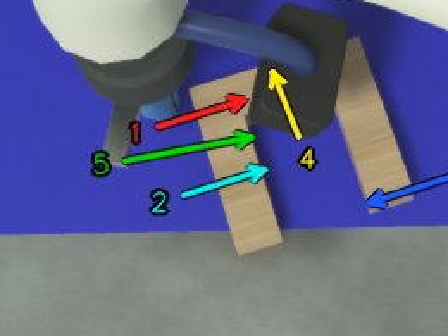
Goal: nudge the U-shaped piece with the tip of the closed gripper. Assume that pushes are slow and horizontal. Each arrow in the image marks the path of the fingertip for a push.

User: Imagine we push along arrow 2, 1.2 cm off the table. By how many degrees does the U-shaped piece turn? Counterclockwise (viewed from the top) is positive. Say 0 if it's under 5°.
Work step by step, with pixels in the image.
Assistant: The push goes from (183, 195) to (264, 169).
In the image, it goes mostly right.
The center of mass is at (296, 132).
The push's line passes below the center of mass.
Pushing right, below the center of mass, turns it counterclockwise.
Answer: 11
